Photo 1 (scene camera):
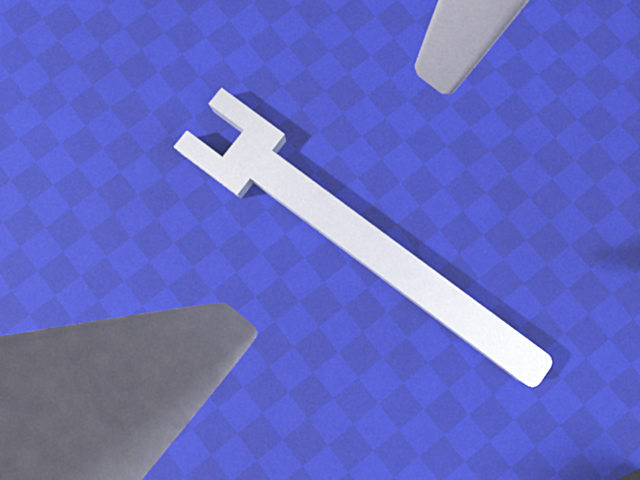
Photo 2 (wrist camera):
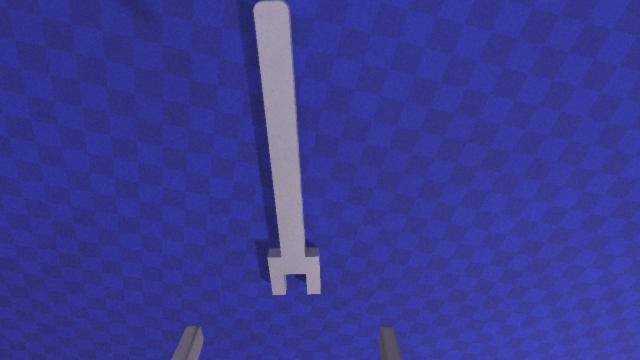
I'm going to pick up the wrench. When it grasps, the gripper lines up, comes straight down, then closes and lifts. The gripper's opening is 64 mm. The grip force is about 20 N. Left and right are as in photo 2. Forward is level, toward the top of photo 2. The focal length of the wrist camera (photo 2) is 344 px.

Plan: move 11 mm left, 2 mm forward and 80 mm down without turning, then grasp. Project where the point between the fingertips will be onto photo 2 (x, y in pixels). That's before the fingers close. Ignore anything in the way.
(282, 204)

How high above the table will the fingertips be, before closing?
13 mm

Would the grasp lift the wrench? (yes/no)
no

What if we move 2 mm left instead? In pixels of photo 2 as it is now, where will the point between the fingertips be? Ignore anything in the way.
(286, 333)

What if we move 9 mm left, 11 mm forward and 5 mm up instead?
(259, 325)

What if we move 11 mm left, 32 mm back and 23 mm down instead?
(274, 333)

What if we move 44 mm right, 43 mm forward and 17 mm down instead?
(419, 207)

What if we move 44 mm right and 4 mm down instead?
(408, 322)

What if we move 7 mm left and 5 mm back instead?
(271, 341)

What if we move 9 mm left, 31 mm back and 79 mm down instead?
(288, 248)
